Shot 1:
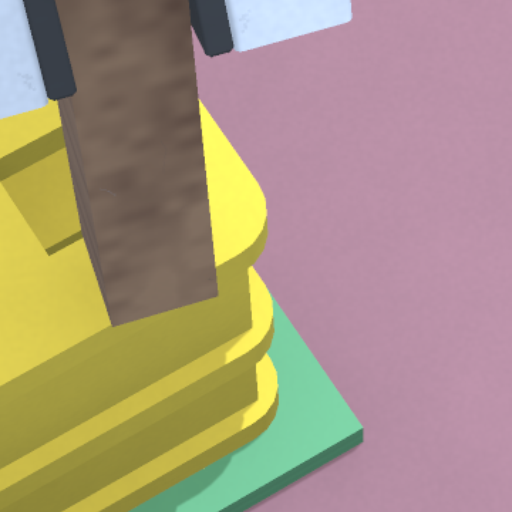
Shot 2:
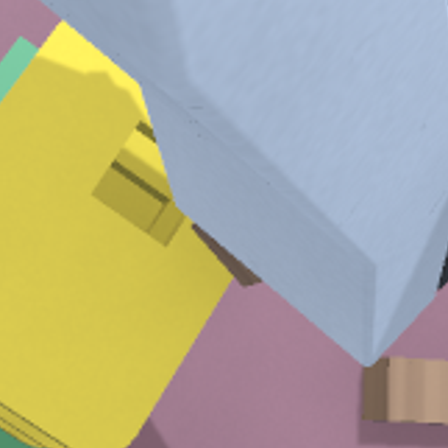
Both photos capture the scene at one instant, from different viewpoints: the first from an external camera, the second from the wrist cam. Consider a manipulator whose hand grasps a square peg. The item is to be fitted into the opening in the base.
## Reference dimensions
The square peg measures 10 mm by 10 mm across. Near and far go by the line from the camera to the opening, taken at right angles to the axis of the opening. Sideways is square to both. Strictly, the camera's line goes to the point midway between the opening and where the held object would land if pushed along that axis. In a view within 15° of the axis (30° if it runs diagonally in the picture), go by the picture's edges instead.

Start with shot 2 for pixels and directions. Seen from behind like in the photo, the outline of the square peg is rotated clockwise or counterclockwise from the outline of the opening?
clockwise
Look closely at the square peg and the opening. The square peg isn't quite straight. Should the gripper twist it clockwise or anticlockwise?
anticlockwise
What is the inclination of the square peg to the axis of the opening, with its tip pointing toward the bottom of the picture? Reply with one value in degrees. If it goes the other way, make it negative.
0
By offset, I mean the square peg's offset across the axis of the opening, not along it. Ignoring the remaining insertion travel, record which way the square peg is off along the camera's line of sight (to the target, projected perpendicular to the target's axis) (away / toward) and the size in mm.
Away, 6.8 mm
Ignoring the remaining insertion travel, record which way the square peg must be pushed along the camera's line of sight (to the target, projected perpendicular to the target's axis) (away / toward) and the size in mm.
Toward, 6.8 mm
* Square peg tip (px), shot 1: (149, 265)
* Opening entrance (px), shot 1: (72, 181)
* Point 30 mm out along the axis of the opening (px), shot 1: (40, 9)
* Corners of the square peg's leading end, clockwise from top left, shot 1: (82, 234), (186, 204), (218, 296), (112, 327)
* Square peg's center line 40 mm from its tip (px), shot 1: (116, 33)
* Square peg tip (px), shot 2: (244, 230)
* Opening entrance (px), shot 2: (153, 183)
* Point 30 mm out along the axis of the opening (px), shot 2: (227, 132)
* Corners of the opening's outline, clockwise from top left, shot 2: (140, 120), (214, 173), (166, 247), (90, 194)
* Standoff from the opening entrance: 2.1 mm
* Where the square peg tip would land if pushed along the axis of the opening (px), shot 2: (239, 232)
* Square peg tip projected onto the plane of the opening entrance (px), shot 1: (151, 275)
